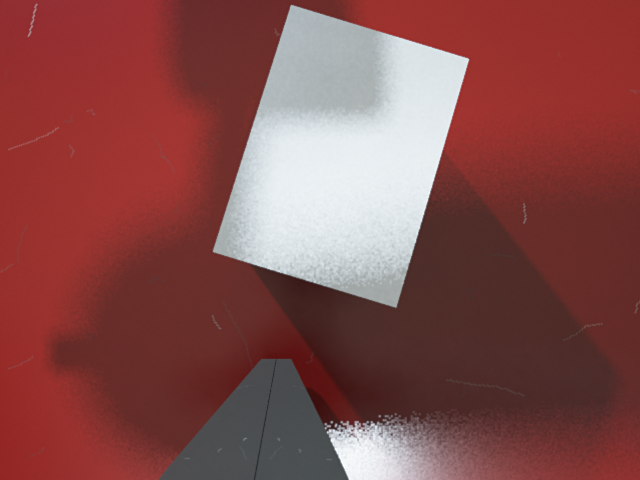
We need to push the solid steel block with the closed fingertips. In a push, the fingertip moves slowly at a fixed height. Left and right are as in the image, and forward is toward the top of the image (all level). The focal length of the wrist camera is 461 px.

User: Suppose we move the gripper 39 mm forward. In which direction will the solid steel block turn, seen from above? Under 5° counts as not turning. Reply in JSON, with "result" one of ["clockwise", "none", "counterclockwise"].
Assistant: {"result": "clockwise"}

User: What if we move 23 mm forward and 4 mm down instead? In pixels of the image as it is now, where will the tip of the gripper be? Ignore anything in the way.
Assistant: (278, 287)
